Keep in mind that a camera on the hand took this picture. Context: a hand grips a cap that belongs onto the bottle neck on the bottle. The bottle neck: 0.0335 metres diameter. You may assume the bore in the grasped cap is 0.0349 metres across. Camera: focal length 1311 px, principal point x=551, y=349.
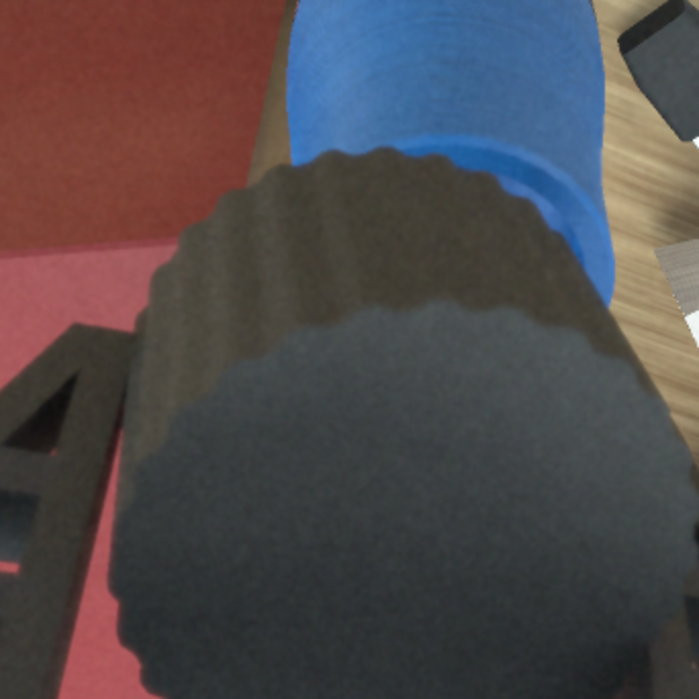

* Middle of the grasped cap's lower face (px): x=372, y=367
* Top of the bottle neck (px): x=449, y=285
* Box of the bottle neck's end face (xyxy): [286, 145, 608, 405]
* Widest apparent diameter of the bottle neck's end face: 322 px
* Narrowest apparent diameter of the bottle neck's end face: 260 px
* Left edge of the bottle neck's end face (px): x=286, y=280
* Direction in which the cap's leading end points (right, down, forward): [-0.23, -0.46, 0.86]
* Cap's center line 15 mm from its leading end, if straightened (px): x=365, y=490

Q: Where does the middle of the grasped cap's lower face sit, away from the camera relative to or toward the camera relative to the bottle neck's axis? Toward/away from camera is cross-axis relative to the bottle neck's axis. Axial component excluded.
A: Toward

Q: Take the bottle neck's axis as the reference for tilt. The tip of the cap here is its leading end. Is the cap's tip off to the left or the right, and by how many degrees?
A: The left, 8°

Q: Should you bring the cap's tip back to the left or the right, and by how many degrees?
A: The right, 8°

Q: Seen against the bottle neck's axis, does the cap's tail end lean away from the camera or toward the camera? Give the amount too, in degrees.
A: Toward, 11°

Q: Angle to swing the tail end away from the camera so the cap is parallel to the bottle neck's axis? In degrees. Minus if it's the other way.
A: 11
